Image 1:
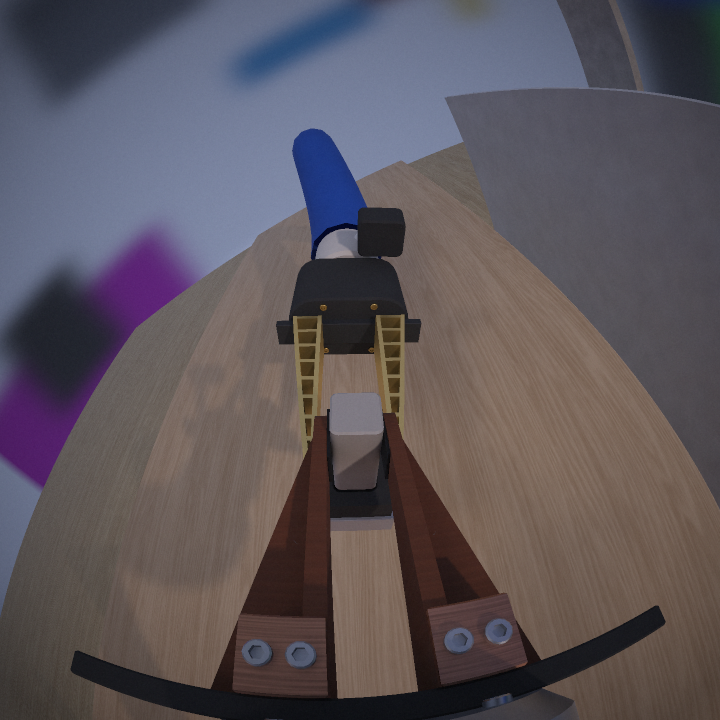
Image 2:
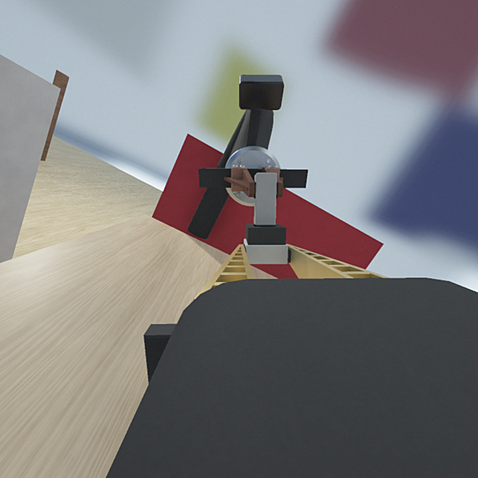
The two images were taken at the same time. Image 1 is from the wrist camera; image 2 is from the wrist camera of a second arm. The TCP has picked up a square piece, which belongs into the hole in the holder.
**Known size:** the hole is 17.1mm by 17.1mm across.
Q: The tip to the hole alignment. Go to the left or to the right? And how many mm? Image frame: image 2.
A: 0 mm
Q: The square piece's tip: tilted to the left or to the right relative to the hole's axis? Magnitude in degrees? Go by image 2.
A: 0 deg
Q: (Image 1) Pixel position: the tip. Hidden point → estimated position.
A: x=354, y=472
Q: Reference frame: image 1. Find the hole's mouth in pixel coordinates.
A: x=354, y=472
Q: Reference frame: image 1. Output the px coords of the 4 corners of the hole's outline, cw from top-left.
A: x=333, y=455, x=374, y=454, x=376, y=490, x=333, y=491
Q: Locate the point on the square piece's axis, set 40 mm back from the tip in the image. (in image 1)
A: x=356, y=414
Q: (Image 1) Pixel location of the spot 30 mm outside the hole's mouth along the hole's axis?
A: x=355, y=432
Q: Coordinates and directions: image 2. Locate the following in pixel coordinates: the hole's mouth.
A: x=264, y=225
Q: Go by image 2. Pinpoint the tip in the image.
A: x=264, y=224
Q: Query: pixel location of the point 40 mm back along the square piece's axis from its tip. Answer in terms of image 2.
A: x=265, y=175
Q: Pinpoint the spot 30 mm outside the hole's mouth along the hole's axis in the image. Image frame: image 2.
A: x=265, y=189
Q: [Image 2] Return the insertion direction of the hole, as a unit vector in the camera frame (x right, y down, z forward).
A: [0.00, 0.99, 0.17]
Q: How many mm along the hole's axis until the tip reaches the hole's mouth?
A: 1 mm
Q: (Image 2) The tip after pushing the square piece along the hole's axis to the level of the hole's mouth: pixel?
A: x=264, y=225
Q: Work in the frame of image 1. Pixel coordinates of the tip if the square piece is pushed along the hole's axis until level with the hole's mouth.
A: x=354, y=472
